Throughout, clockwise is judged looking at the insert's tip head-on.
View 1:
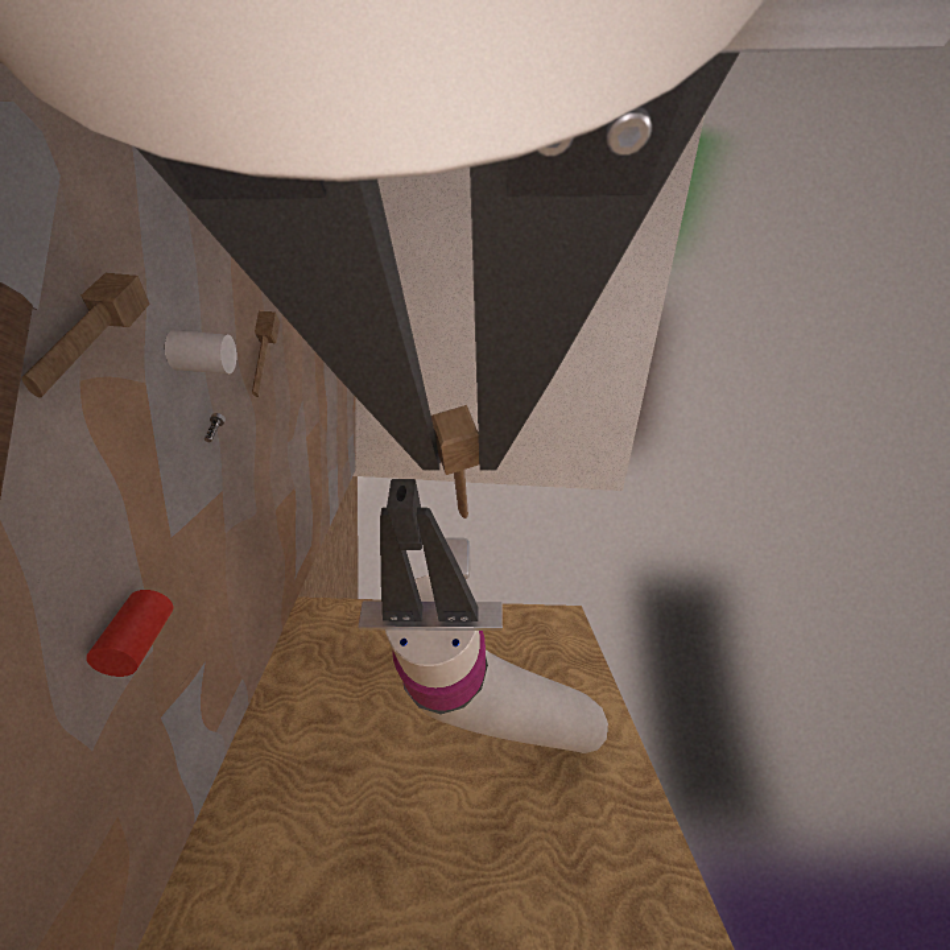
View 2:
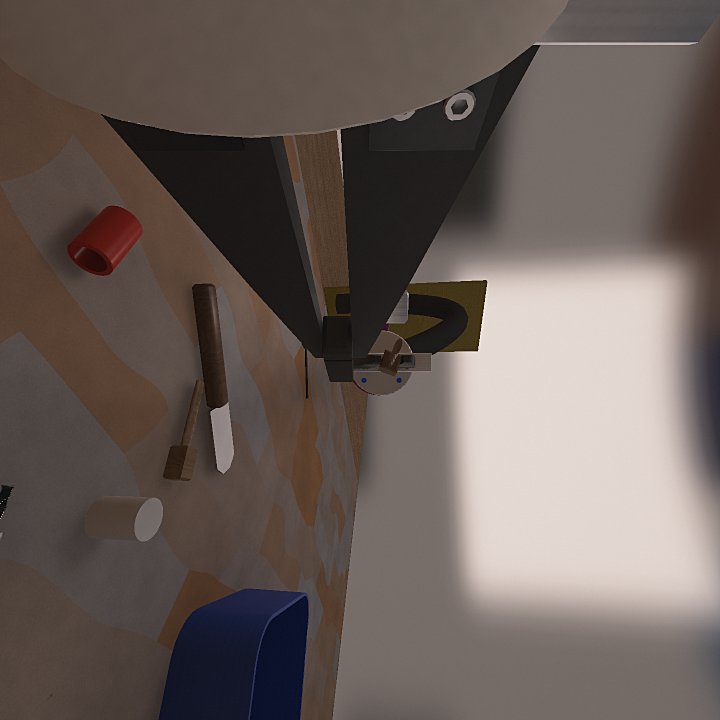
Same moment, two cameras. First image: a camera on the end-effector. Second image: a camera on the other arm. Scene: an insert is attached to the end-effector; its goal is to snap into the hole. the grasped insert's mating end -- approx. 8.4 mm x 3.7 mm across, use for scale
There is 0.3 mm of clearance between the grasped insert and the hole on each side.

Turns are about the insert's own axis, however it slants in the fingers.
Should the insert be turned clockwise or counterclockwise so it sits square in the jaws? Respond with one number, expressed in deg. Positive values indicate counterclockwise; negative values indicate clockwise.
20
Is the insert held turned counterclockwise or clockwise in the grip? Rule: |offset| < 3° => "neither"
Clockwise
